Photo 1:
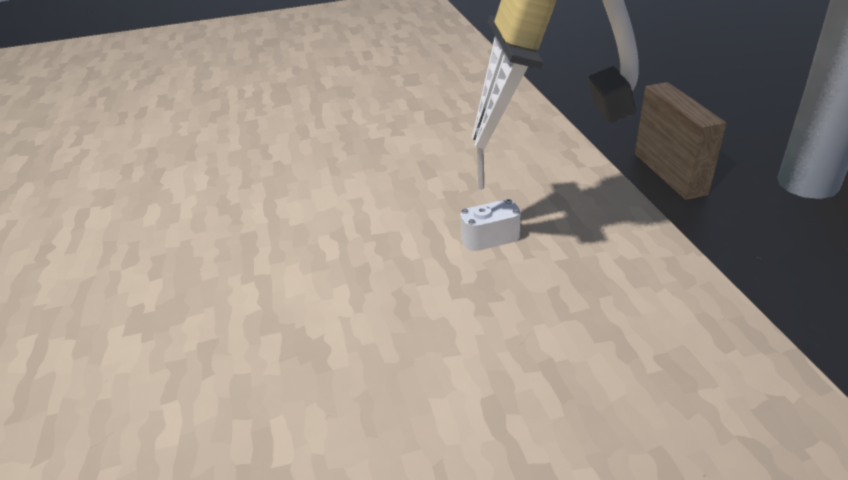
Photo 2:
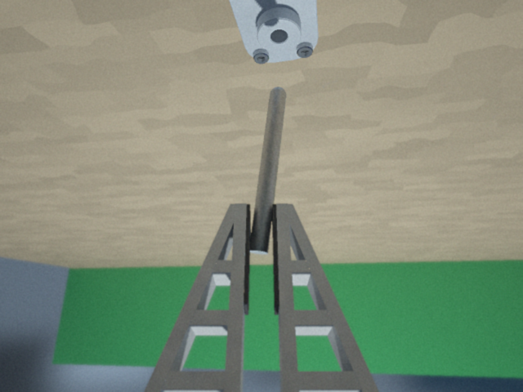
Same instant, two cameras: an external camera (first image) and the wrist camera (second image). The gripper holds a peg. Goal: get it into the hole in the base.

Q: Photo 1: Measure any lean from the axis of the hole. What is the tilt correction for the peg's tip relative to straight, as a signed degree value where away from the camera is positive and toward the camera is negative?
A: +7°
